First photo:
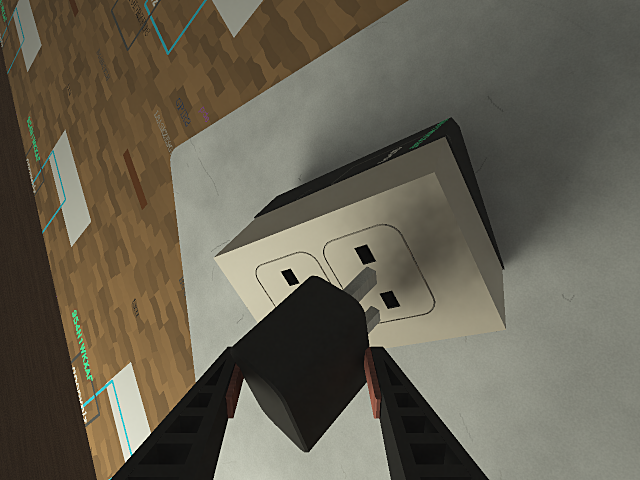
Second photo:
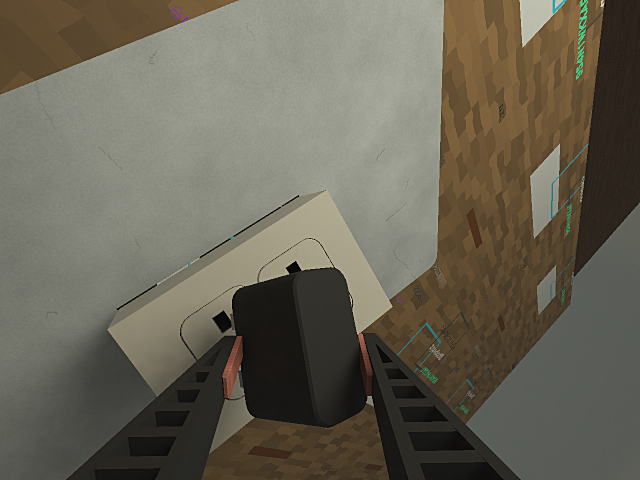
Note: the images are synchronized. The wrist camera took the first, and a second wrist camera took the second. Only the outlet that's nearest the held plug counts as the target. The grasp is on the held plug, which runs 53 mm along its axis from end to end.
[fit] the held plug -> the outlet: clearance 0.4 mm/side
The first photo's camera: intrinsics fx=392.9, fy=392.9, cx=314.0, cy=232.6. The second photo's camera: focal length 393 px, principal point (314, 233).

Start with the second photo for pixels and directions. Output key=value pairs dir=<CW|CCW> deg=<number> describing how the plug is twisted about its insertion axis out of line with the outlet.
dir=CW deg=29

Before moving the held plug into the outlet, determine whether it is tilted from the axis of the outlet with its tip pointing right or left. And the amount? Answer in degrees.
23 degrees left

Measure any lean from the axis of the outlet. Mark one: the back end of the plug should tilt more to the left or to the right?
left

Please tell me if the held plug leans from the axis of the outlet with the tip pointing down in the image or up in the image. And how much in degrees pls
15 degrees down

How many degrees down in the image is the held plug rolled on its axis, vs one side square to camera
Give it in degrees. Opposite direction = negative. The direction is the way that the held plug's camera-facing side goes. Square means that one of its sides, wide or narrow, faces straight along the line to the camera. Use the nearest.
8
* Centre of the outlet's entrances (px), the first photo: (377, 277)
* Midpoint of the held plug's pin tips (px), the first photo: (374, 294)
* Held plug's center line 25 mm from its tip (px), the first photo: (329, 341)
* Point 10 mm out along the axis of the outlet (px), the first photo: (371, 293)
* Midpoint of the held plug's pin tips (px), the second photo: (238, 349)
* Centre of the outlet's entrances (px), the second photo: (237, 342)
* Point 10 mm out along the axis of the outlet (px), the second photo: (241, 349)
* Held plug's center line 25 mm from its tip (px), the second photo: (277, 346)
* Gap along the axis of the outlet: 9.9 mm
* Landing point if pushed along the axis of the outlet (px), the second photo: (234, 342)
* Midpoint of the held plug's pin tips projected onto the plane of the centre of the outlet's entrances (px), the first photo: (380, 278)
